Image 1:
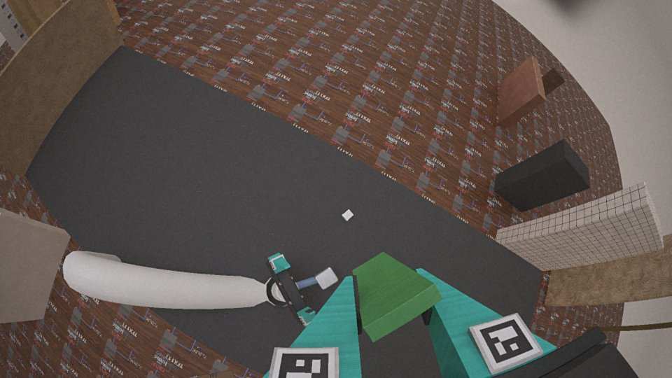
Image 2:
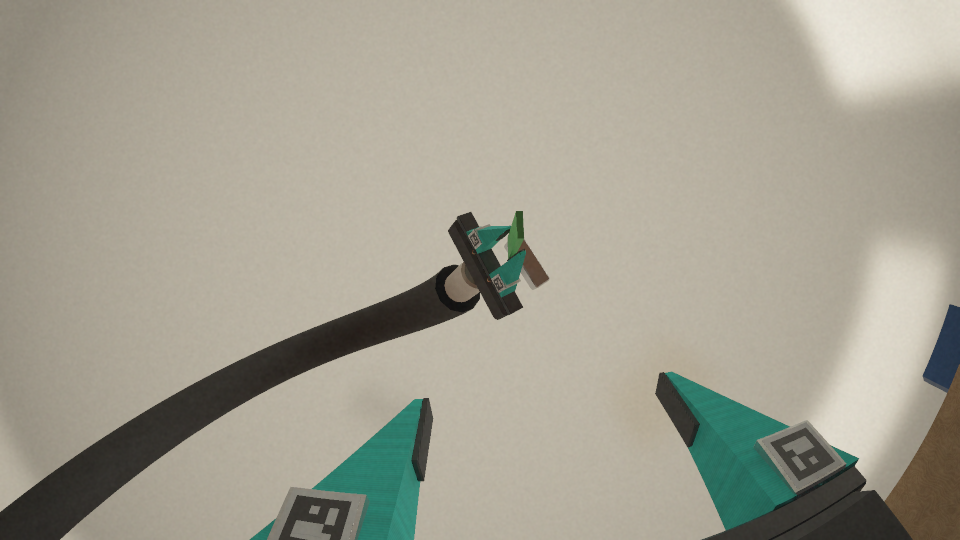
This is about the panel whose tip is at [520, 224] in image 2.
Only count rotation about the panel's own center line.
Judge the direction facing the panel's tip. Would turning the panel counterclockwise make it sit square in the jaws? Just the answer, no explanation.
yes
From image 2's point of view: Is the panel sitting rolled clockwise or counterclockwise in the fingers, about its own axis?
clockwise
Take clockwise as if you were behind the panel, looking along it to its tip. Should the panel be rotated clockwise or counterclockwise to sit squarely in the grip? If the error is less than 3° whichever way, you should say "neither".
clockwise
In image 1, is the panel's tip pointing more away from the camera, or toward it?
away
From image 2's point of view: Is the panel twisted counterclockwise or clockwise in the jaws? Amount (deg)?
clockwise, 26.5°
